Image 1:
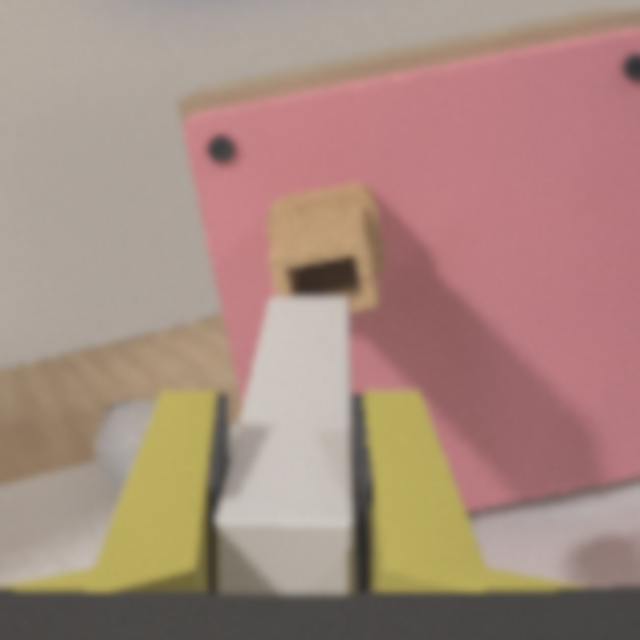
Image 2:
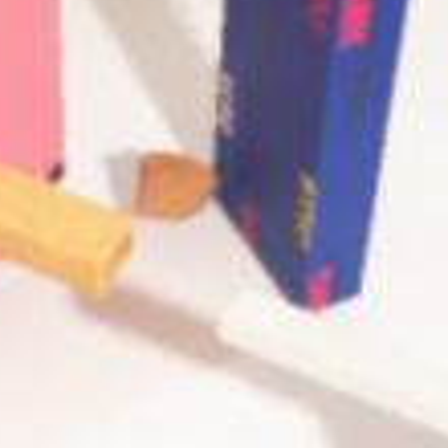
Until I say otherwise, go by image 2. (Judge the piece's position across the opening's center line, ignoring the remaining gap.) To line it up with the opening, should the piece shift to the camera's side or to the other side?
the other side
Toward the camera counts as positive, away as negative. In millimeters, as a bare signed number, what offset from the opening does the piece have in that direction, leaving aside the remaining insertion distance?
1.0
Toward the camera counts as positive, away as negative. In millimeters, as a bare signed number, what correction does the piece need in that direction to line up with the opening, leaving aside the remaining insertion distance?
-1.0
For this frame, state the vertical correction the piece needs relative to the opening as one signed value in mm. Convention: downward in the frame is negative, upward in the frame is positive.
+1.4 mm
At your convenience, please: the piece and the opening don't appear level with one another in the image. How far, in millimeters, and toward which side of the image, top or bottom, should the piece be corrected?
Toward the top, 1.4 mm
